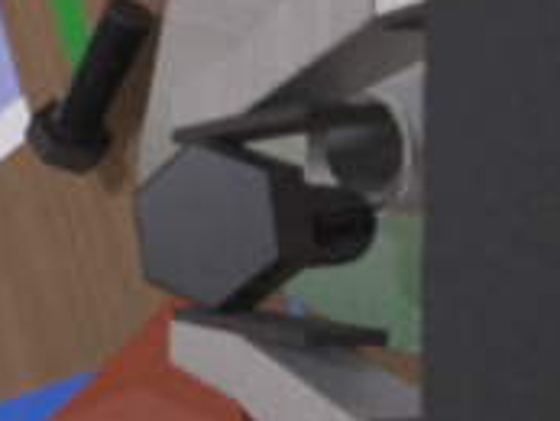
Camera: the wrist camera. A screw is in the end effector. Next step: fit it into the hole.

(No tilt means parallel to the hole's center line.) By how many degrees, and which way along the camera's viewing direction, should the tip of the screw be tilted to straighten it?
21° toward the camera

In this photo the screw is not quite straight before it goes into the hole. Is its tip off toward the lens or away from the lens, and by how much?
Away from the lens, 21°

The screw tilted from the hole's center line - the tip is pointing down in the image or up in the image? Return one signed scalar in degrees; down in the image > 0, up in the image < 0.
4

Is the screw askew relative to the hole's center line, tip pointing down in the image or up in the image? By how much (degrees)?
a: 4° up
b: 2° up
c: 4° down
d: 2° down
c

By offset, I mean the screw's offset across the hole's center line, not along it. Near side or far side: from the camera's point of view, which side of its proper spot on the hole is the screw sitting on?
Far side

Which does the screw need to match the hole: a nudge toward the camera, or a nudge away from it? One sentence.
It needs a nudge toward the camera.
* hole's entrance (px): x=352, y=151
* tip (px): x=337, y=225
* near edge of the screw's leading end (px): x=378, y=222
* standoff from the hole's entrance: 3 mm
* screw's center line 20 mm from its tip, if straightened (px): x=234, y=240
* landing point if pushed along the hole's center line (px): x=353, y=222
